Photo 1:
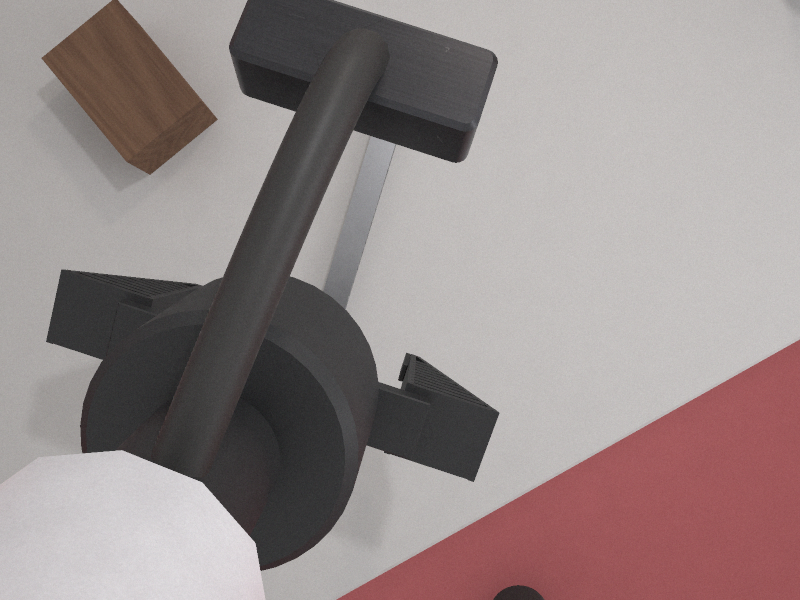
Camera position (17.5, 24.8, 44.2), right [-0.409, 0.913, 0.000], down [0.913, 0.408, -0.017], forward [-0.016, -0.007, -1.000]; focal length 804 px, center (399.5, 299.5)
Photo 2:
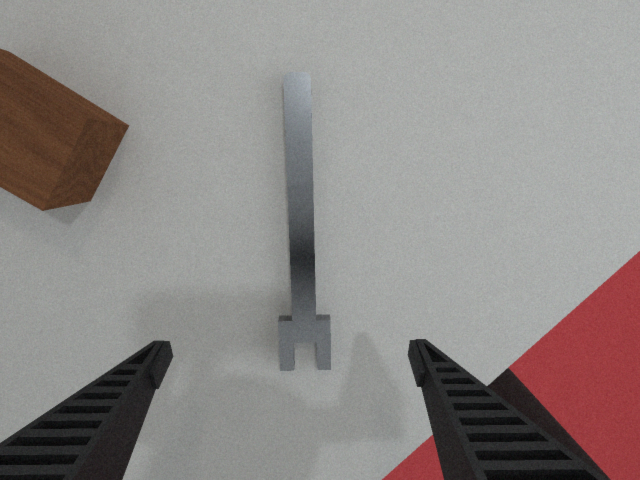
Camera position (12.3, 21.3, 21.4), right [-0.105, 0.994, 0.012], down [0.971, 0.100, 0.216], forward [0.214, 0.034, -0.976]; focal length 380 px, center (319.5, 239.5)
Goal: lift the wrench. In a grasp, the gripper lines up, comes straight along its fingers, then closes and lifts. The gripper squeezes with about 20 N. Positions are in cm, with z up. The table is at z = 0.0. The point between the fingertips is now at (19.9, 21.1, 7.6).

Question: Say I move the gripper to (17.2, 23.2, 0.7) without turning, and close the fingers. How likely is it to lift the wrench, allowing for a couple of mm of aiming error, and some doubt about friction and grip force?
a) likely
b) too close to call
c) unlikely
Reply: b
